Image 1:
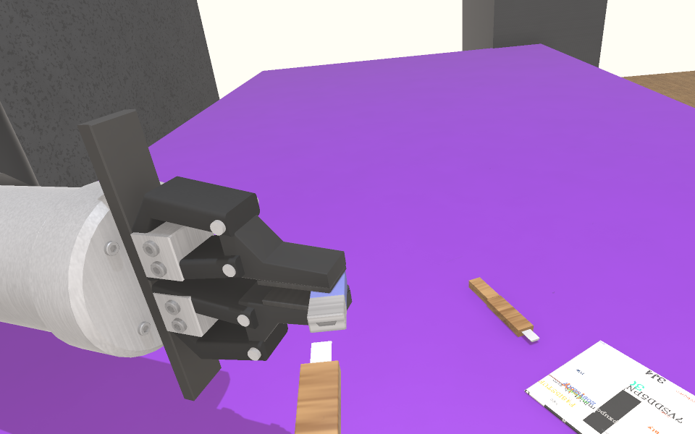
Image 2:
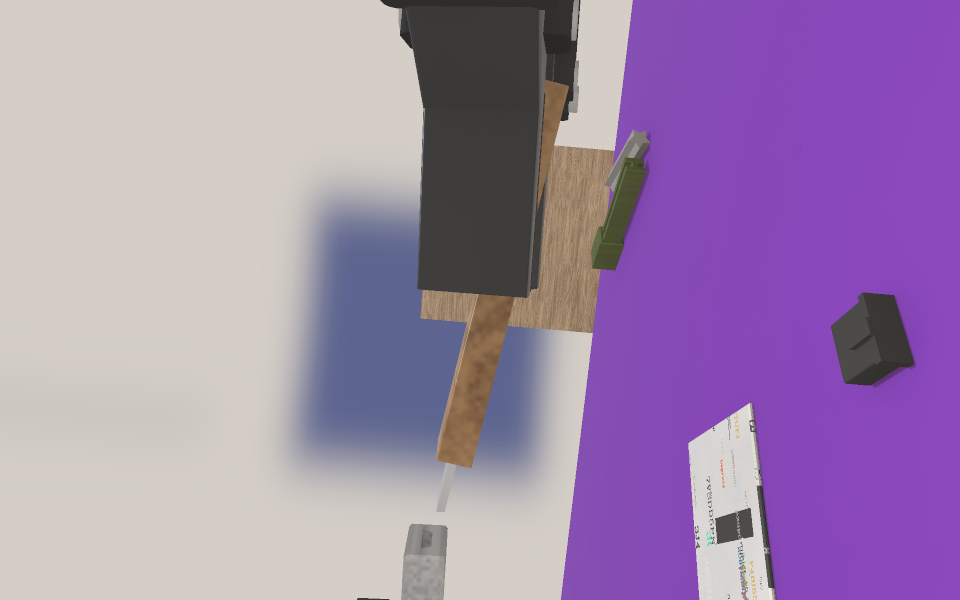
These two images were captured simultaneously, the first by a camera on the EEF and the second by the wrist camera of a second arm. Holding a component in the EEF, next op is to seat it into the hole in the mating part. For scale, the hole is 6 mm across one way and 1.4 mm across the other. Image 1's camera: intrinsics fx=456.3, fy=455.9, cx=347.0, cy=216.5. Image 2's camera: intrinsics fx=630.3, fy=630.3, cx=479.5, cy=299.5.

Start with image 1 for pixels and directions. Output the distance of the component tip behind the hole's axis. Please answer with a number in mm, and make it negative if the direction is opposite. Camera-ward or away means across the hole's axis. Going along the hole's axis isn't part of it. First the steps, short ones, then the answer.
Image 1: tip at (321, 343), hole at (326, 323)
Image 2: tip at (441, 504), hole at (426, 539)
Let g be the gap along the axis, d the offset away from image 1's camera, and s the offset to the right in image 1
s ≈ -0.9 mm
In image 1 it looks 5.2 mm out along the axis: 0.63 g + 0.78 d = 5.2
In image 2 it looks 4.7 mm out along the axis: 0.9 g - 0.11 d + 0.42 s = 4.7
Solving: g = 5.9 mm, d = 1.9 mm
Final answer: 1.9

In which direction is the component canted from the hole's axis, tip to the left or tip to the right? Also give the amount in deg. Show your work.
Tip at (321, 343)
20 mm back along its center line: (319, 411)
If it were straight, that would be at (316, 401)
The difference has a component of 3.0 px to the right
At about 4.26 px/mm, that's 3.0 / 4.26 = 0.7 mm
Its rear end leans asin(0.7 / 20) = 2° that way, so its tip points to the left
Final answer: left, 2°

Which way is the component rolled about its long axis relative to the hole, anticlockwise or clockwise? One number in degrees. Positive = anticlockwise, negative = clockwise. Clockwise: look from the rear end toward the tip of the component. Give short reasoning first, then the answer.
Across its tip, its midline runs from (312, 344) to (331, 342)
Matched to the hole, that would run from (312, 344) to (331, 342)
So it's rolled about 0°
Final answer: 0

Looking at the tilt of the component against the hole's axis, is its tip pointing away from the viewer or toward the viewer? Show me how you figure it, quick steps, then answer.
Tip at (321, 343)
20 mm back along its center line: (319, 411)
If it were straight, that would be at (316, 401)
The difference has a component of 10.6 px away from the viewer
At about 3.07 px/mm, that's 10.6 / 3.07 = 3.5 mm
Its rear end leans asin(3.5 / 20) = 10° that way, so its tip points toward the viewer
Final answer: toward

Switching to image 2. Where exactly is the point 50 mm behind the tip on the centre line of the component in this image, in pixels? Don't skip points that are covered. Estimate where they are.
(526, 163)

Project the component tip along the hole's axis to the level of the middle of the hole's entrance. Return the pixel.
(438, 543)

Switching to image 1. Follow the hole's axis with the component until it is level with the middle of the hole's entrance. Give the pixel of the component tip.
(323, 329)
